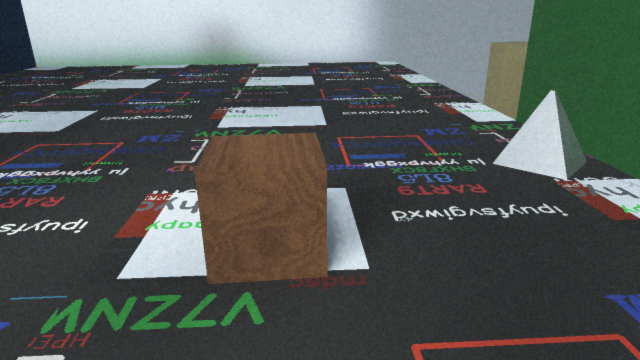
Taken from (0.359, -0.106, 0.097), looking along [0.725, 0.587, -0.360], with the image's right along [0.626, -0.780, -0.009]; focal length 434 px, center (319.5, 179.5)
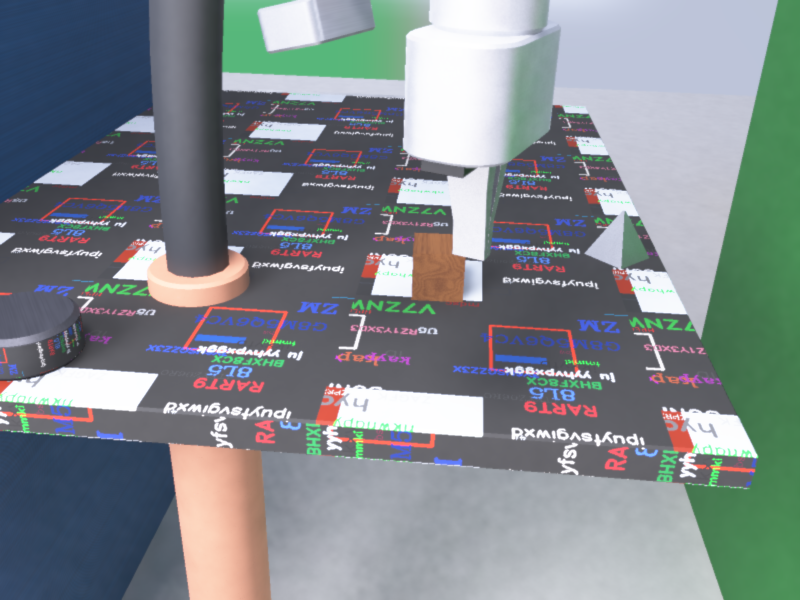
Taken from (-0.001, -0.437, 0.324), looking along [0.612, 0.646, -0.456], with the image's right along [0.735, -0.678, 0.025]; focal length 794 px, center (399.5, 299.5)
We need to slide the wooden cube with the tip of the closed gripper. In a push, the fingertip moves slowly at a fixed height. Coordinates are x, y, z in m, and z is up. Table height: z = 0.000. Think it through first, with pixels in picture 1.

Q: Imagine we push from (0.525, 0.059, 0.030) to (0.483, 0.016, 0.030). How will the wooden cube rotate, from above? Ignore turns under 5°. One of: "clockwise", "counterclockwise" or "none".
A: Center of mass: (266, 202)
Path: (277, 140) to (280, 179)
Looking along the push, its line passes 0.006 m left of the center of mass.
Pushing on the left turns it clockwise.
Answer: clockwise
